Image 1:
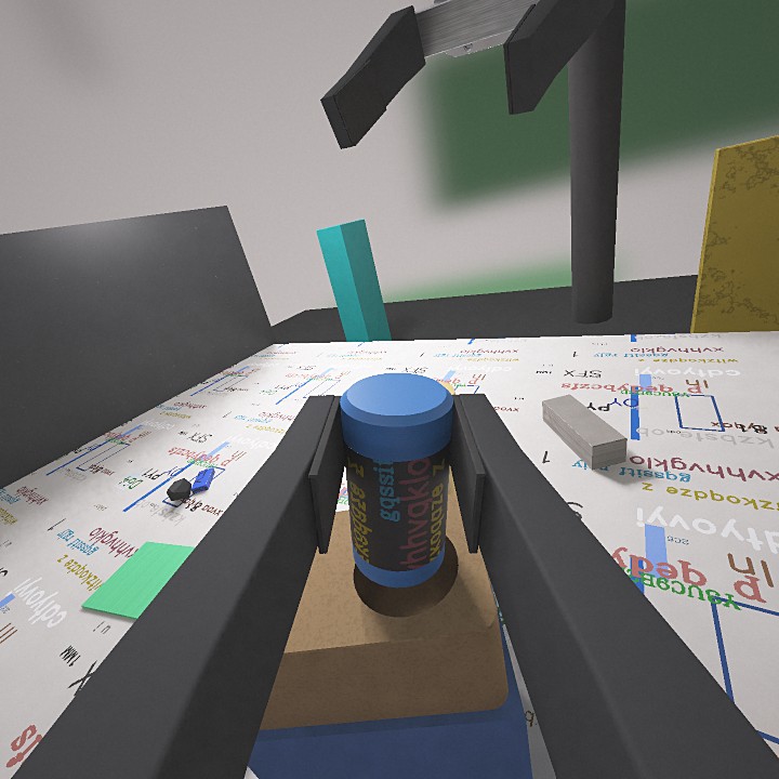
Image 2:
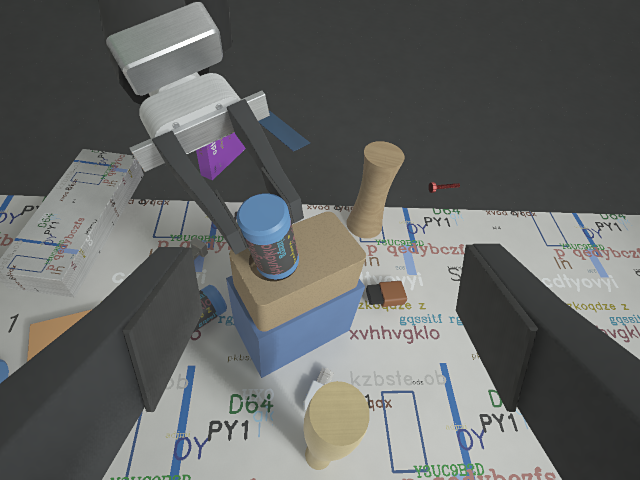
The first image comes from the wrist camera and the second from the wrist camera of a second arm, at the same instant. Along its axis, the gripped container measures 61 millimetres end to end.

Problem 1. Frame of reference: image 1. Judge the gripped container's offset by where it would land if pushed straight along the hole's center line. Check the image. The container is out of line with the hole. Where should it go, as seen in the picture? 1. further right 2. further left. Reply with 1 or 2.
1
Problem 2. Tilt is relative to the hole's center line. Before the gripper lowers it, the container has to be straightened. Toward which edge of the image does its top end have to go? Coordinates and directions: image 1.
Left
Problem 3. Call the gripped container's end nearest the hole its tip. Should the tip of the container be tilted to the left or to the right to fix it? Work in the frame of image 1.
The tip should be tilted to the right.
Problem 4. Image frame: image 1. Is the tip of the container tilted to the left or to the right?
The tip is tilted to the left.
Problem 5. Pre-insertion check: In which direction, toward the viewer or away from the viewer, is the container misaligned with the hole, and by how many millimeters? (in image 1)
Away from the viewer, 3.9 mm
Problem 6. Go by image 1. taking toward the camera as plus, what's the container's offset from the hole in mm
-3.9 mm
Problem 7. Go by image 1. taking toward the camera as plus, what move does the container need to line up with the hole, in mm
+3.9 mm
